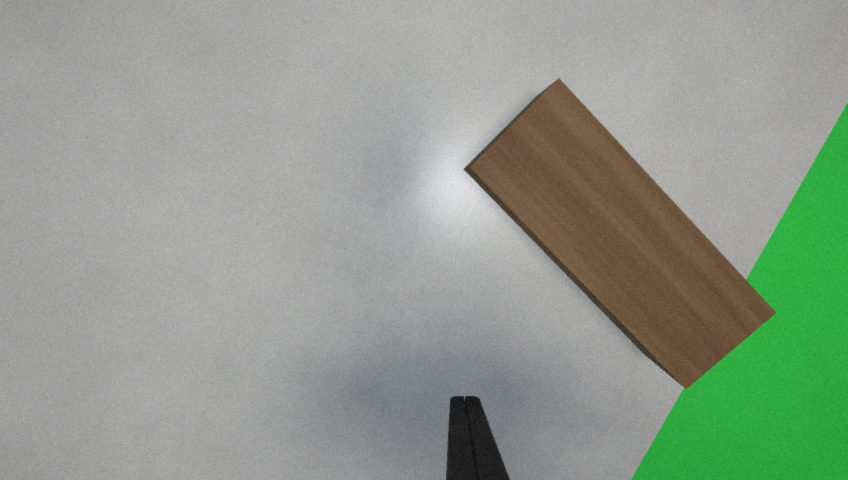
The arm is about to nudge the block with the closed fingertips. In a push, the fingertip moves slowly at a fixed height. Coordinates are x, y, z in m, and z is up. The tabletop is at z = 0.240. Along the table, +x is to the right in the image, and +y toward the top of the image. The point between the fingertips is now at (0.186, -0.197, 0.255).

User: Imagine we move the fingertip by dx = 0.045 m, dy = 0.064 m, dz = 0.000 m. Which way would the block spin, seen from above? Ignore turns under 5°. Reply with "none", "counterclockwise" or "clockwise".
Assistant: clockwise

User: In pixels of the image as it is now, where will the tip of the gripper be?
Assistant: (615, 205)

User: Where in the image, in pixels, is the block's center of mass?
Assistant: (607, 235)

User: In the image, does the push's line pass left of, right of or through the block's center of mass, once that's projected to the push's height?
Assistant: Left of it

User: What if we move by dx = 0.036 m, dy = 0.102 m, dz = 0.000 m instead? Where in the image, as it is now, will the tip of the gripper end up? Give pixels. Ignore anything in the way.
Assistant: (595, 73)

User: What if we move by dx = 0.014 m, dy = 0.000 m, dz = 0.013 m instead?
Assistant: (515, 424)

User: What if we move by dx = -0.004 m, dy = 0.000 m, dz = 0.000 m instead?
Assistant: (451, 401)

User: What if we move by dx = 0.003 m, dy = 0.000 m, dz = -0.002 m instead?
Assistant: (473, 398)
